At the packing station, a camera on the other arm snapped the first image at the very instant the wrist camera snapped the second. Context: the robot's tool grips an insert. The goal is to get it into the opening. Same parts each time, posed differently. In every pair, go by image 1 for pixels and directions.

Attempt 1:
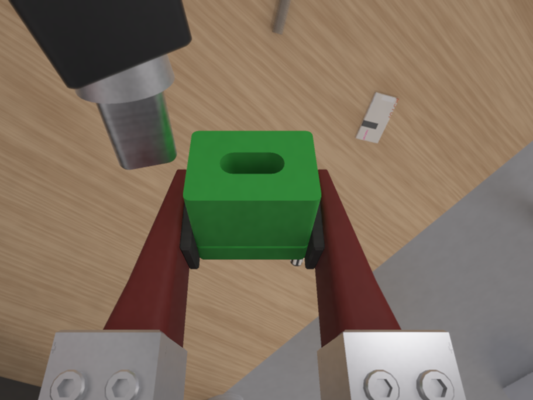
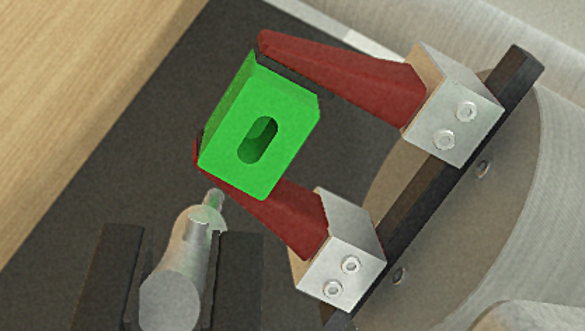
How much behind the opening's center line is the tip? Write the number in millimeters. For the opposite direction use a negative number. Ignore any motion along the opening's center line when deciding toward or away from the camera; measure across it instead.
4.5
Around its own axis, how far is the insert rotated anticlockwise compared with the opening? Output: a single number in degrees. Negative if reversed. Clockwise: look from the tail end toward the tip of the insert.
16
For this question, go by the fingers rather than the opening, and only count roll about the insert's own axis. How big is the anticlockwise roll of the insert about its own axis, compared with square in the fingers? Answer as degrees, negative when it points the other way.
-11
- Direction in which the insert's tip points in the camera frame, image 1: [0.01, 0.67, 0.75]

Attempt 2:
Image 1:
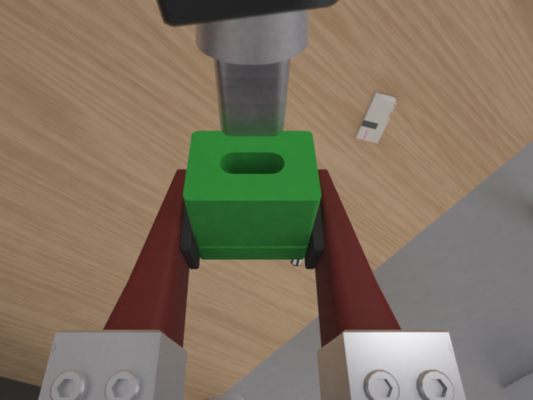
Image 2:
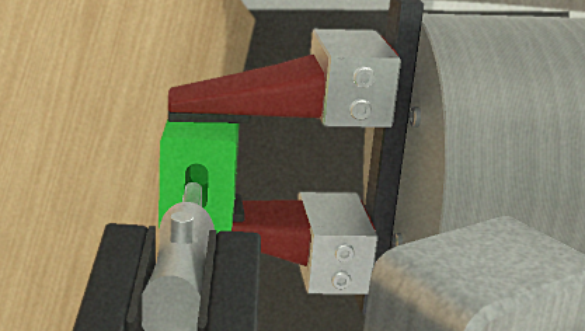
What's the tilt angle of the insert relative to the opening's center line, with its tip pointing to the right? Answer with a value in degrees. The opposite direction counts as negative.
0
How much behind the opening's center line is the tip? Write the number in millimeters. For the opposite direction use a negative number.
0.0
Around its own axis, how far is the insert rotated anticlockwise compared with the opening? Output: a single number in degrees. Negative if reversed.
0
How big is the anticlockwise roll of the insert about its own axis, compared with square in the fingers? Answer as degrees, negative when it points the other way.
0
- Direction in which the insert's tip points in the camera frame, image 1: [0.00, 0.57, 0.82]
